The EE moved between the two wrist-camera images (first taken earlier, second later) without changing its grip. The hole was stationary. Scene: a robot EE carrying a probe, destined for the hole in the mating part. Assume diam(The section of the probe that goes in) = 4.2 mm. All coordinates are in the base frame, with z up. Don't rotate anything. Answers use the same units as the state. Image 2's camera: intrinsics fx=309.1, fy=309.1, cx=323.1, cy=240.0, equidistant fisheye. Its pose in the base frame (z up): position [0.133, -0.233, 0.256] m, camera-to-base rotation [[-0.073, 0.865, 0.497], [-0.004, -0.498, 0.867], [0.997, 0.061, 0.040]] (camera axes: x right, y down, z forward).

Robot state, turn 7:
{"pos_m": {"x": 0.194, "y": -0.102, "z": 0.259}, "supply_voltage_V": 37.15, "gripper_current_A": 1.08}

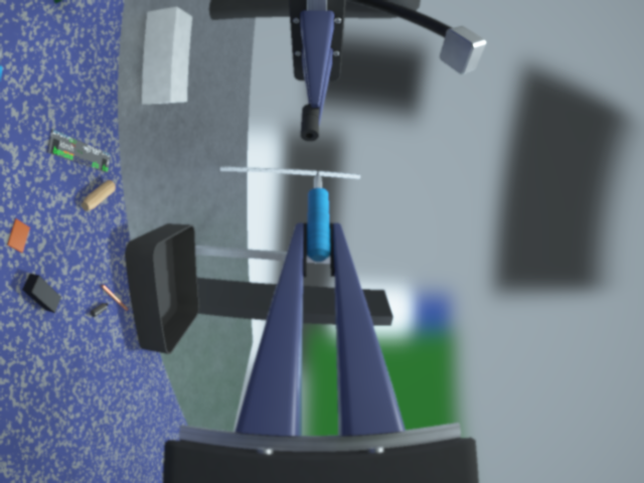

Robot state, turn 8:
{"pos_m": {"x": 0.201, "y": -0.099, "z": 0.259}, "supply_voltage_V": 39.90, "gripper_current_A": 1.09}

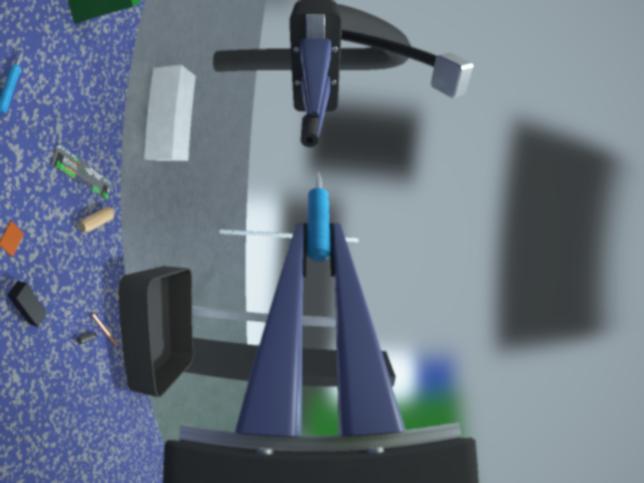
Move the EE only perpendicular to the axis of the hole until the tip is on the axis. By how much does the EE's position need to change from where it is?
{"x": -0.005, "y": -0.002, "z": -0.005}

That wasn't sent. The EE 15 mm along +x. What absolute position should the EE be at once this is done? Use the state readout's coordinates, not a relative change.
{"x": 0.216, "y": -0.099, "z": 0.259}

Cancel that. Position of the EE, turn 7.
{"x": 0.194, "y": -0.102, "z": 0.259}
